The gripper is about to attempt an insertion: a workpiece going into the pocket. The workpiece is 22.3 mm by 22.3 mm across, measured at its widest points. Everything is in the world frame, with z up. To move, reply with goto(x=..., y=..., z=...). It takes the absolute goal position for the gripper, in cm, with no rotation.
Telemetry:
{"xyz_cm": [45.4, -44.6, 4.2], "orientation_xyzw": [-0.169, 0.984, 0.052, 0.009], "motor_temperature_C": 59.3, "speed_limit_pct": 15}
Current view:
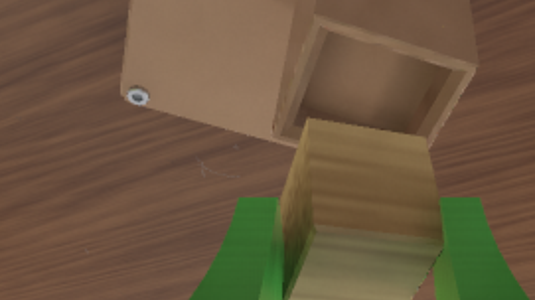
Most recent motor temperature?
59.3 C
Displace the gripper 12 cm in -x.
goto(x=33.4, y=-44.6, z=4.2)
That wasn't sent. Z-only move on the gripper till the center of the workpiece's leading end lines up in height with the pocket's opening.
goto(x=45.4, y=-44.6, z=3.2)
